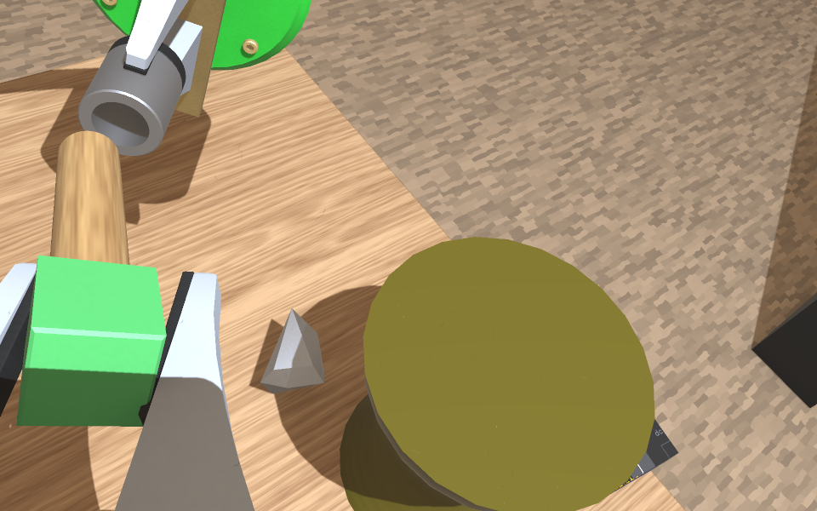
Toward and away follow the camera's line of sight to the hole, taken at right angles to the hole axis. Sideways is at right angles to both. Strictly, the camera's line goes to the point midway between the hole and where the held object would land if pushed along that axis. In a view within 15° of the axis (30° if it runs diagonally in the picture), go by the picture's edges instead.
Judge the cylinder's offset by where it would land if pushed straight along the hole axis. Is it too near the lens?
Yes
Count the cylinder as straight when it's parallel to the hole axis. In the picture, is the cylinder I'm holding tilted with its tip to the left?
Yes
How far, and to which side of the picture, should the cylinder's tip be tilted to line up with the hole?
10° to the right
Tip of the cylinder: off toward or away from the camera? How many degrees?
Away, 25°
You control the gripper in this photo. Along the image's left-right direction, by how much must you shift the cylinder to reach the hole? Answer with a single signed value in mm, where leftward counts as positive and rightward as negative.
-3 mm
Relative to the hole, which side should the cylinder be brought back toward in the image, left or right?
Right
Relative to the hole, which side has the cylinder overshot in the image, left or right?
Left
